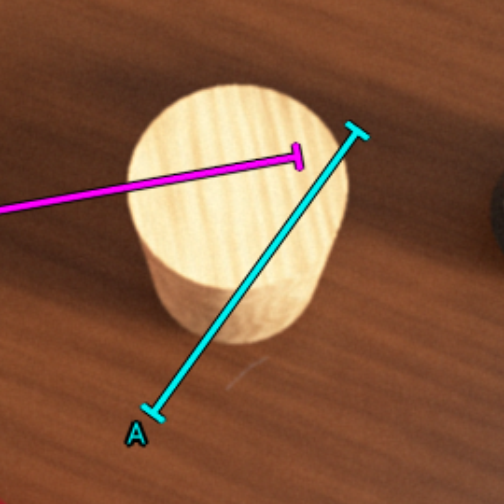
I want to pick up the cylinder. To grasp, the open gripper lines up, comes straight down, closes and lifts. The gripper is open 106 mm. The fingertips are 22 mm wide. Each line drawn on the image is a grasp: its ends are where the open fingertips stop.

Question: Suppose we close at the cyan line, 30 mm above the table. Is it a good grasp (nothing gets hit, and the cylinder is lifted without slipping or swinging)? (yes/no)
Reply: yes
